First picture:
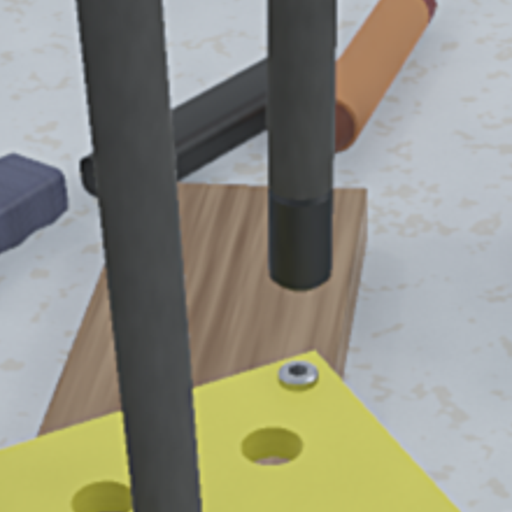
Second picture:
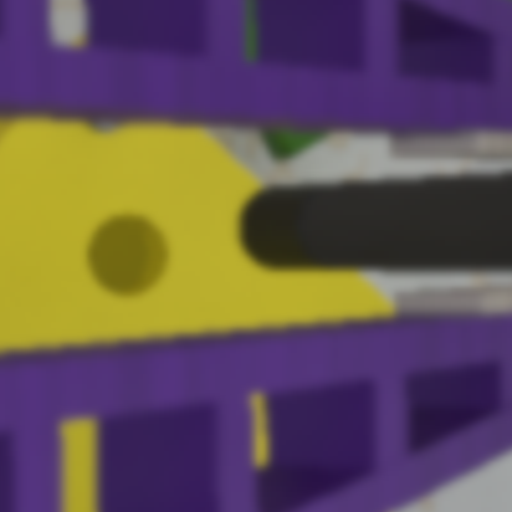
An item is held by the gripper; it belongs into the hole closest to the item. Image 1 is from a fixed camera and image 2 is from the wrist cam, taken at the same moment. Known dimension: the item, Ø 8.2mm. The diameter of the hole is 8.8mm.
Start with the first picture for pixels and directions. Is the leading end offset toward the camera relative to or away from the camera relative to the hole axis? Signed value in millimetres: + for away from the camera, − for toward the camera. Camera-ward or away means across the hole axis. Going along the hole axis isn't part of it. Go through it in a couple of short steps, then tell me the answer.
The first picture: leading end at (300, 278), hole at (271, 446)
The second picture: leading end at (271, 227), hole at (128, 254)
Let g be the gap along the axis, d the offset away from the first picture's camera, and s the offset to the right in the first picture
s ≈ 4.5 mm
In the first picture it looks 21.4 mm out along the axis: 0.79 g + 0.62 d - 0.01 s = 21.4
In the second picture it looks -2.5 mm across the axis (down is positive): -0.91 d - 0.42 s = -2.5
Solving: g = 26.6 mm, d = 0.7 mm
Answer: 0.7

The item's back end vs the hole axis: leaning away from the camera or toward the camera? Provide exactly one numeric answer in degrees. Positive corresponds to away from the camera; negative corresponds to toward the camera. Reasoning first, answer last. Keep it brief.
Leading end at (300, 278)
30 mm back along its center line: (301, 62)
If it were straight, that would be at (294, 60)
The difference has a component of 1.6 px toward the camera
At about 3.76 px/mm, that's 1.6 / 3.76 = 0.4 mm
Its back end leans asin(0.4 / 30) = 1° that way, so its leading end points away from the camera
Answer: -1

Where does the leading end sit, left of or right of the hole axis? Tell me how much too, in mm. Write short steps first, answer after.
Leading end at (300, 278), hole at (271, 446)
Gap along the axis ≈ 26.6 mm
Pushed straight in, it lands at (304, 442)
Its miss has a component of 32.7 px right
Scale that way ≈ 7.23 px/mm
Offset = 32.7 / 7.23 = 4.5 mm
Answer: right, 4.5 mm

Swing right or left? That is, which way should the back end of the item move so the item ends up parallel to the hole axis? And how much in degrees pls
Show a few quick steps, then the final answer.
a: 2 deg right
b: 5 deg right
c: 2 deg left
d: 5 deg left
Leading end at (300, 278)
30 mm back along its center line: (301, 62)
If it were straight, that would be at (294, 60)
The difference has a component of 7.0 px right
At about 8.57 px/mm, that's 7.0 / 8.57 = 0.8 mm
Its back end leans asin(0.8 / 30) = 2° that way, so its leading end points left
Answer: c

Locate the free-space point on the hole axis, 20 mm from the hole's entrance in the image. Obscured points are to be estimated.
(266, 325)

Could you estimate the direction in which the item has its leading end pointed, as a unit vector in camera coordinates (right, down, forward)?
[0.04, 0.76, 0.65]

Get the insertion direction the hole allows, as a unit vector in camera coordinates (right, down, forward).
[0.06, 0.77, 0.64]

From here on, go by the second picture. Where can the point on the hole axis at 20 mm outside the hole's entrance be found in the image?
(205, 254)

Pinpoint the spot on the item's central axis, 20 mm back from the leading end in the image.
(378, 225)

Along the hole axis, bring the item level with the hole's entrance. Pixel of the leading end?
(163, 231)

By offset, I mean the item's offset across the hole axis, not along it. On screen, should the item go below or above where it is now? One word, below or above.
below
